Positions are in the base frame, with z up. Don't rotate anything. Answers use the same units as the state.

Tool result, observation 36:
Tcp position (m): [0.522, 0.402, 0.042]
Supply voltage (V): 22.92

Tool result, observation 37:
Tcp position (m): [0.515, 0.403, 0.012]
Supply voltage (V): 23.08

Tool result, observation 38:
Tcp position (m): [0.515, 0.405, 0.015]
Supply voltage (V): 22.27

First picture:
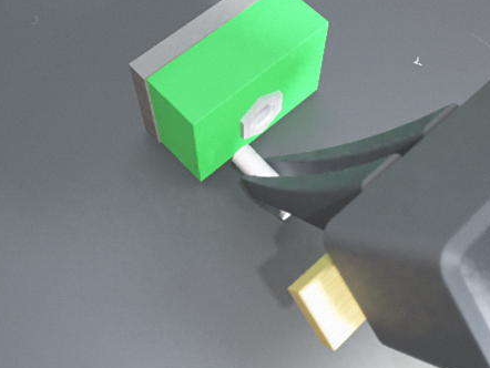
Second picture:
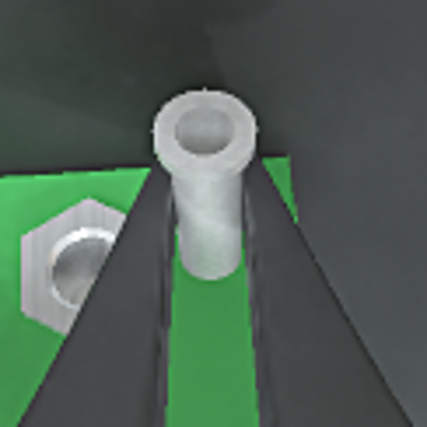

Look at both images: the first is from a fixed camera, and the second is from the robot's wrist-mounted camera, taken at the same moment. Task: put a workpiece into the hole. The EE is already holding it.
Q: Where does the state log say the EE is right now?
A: [0.515, 0.405, 0.015]

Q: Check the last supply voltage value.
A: 22.27 V
